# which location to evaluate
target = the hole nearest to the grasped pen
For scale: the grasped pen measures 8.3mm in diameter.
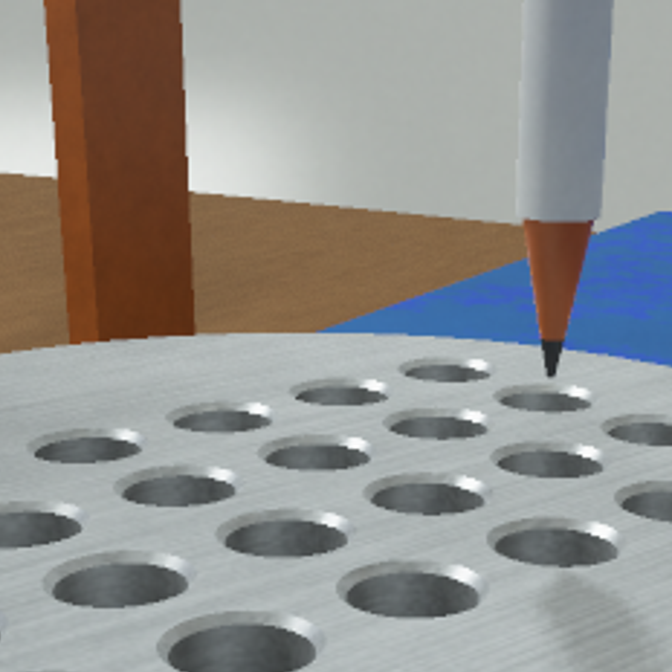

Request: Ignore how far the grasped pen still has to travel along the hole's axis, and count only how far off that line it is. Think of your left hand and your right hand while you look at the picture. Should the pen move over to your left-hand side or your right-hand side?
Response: It should move over to the right-hand side.
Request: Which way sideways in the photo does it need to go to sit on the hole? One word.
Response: right
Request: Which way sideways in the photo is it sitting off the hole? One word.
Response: left
